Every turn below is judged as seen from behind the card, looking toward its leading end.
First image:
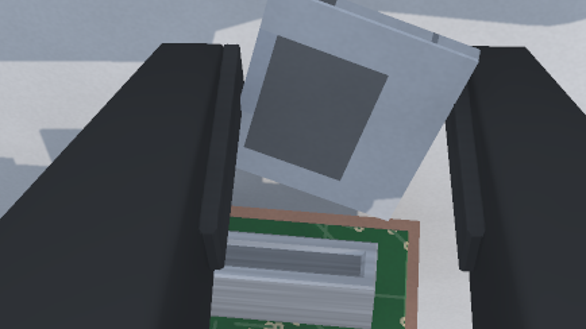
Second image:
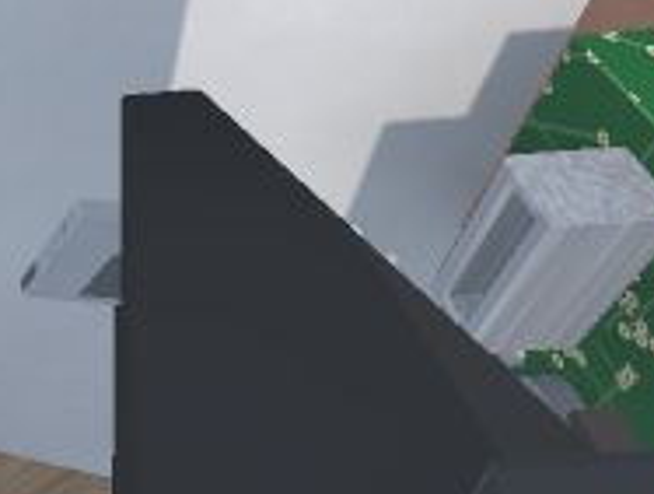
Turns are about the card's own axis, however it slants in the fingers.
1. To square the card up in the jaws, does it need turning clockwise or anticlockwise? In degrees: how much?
Anticlockwise, 12.0°
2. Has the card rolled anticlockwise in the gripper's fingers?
No
